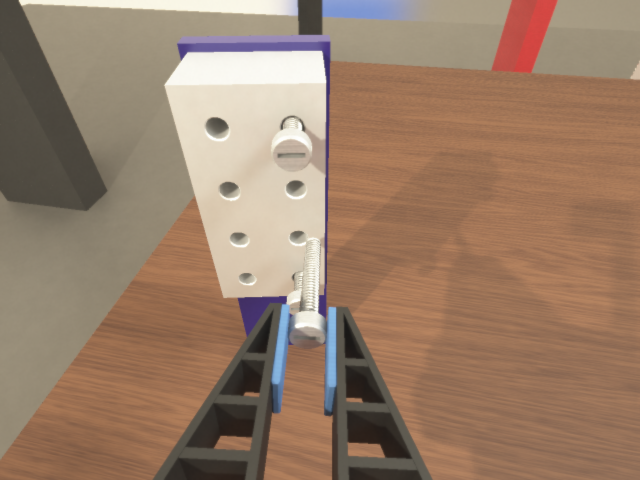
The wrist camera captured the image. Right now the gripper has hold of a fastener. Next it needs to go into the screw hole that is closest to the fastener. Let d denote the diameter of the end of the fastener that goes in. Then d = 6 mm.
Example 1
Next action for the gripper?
Tilt the fastener's back end 4° right and 5° away from the camera, pivoting on its tip. Shift the fastener 5.6 mm left and 2.7 mm away from the camera. Then push it straight in.
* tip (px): [313, 243]
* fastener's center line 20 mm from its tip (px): [310, 280]
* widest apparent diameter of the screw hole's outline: 18 px
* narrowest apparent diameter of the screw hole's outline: 13 px
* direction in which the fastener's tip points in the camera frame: [0.03, -0.61, 0.80]
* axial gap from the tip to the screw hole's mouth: 5.9 mm
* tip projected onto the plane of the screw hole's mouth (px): [313, 233]
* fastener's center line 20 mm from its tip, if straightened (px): [314, 284]
